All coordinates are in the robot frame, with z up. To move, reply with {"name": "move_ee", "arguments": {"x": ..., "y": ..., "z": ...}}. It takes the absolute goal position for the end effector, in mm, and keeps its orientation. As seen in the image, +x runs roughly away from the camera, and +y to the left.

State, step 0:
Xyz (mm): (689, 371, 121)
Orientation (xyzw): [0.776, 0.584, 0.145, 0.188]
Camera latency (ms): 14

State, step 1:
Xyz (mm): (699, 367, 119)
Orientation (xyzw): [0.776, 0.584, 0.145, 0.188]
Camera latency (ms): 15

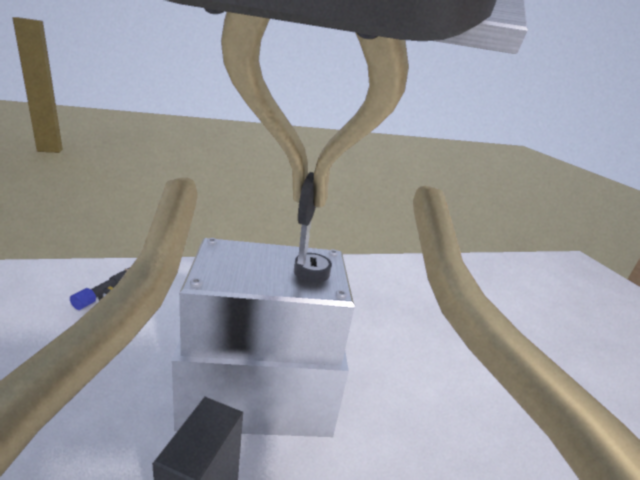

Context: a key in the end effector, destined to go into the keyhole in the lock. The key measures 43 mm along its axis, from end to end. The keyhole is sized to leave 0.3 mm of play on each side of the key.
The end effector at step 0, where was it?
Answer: (689, 371, 121)

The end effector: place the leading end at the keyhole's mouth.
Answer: {"name": "move_ee", "arguments": {"x": 705, "y": 361, "z": 117}}

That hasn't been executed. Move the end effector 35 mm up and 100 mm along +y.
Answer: {"name": "move_ee", "arguments": {"x": 699, "y": 467, "z": 154}}
